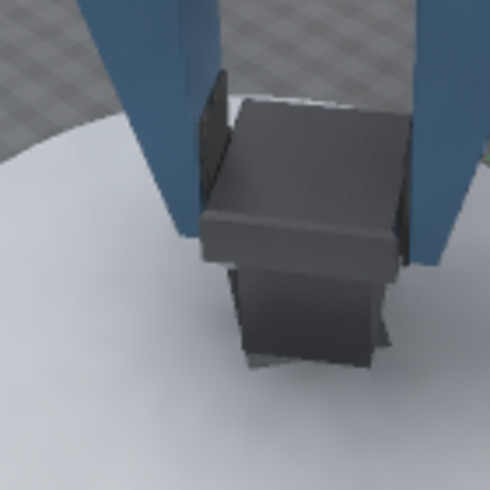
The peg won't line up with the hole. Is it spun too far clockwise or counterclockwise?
It's spun 22.2° too far clockwise.

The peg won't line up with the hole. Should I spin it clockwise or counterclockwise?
Spin it 22.2° counterclockwise.

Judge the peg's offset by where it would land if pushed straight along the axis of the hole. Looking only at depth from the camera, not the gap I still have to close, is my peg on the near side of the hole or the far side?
It's on the near side.

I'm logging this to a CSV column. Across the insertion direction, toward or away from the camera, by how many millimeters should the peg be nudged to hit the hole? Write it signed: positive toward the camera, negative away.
-3.7

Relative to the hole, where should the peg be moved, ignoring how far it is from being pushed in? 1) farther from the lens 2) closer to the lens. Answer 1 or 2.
1

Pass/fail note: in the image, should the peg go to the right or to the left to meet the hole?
To the left

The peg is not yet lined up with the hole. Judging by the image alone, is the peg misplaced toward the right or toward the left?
Toward the right
